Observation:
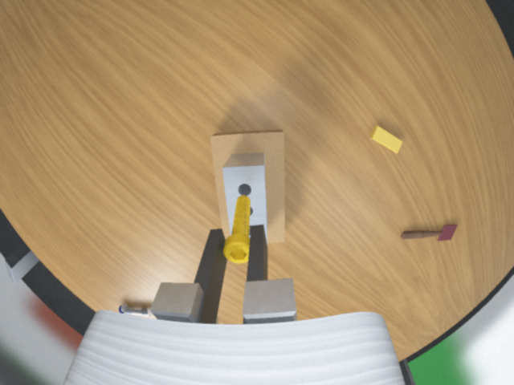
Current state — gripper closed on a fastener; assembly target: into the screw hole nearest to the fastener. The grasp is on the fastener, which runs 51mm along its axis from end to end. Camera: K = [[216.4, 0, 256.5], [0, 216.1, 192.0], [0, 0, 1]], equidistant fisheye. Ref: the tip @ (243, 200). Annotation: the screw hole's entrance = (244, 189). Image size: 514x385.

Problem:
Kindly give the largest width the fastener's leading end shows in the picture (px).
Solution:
14

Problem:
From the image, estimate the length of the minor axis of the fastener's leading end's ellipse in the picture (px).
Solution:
12

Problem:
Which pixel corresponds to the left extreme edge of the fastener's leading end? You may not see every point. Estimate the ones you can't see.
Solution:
(236, 199)

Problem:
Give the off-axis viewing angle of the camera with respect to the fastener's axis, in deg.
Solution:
32

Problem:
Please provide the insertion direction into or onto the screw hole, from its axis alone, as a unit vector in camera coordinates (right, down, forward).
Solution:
[0.03, -0.39, 0.92]

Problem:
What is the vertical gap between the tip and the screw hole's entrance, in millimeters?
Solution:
24.1

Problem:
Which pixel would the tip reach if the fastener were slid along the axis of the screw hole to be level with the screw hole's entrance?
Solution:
(246, 188)

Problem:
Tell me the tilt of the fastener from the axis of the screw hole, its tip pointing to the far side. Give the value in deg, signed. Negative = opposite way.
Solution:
-7

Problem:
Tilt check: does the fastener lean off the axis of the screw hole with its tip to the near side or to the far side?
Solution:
Near side

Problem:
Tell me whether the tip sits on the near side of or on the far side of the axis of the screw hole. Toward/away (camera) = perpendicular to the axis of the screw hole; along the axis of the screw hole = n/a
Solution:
Near side
